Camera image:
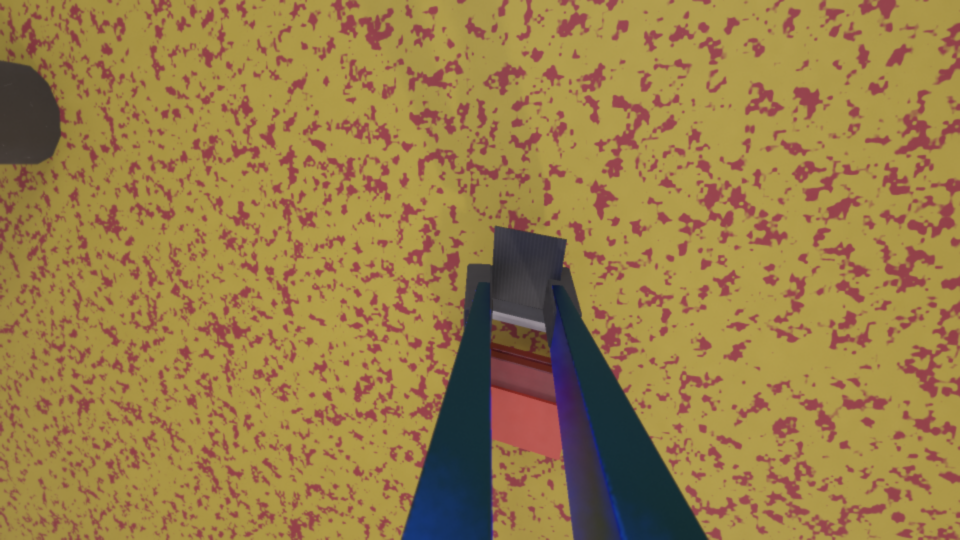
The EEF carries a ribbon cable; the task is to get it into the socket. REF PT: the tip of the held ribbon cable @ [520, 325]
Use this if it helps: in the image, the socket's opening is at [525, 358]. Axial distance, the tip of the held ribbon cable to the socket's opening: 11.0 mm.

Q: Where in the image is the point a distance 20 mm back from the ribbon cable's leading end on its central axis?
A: [524, 282]

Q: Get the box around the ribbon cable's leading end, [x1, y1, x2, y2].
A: [489, 317, 551, 333]

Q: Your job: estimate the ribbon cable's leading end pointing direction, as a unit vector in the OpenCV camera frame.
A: [-0.04, 0.84, 0.54]

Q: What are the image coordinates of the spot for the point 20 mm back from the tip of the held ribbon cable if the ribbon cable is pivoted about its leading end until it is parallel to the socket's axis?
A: [529, 275]

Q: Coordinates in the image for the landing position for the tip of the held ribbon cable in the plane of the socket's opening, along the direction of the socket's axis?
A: [514, 351]

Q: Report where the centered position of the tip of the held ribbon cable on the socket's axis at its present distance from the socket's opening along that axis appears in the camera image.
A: [530, 331]

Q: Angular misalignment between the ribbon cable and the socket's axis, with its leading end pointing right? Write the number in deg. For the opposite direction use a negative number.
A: +4

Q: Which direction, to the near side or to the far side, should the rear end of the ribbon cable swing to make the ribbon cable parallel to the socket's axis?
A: Far side

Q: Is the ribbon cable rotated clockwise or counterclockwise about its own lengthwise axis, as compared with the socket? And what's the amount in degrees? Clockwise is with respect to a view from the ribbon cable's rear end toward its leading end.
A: 2° clockwise

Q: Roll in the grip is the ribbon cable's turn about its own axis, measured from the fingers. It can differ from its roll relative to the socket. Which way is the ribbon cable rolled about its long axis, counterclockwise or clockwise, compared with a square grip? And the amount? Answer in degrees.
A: 18° clockwise

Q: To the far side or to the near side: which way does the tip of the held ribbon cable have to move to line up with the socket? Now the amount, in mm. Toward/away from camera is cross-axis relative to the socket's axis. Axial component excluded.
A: 4.0 mm to the near side

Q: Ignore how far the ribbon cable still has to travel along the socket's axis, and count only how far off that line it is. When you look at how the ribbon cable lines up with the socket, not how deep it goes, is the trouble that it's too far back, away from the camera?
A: Yes

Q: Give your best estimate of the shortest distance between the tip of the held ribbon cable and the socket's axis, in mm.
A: 5.9
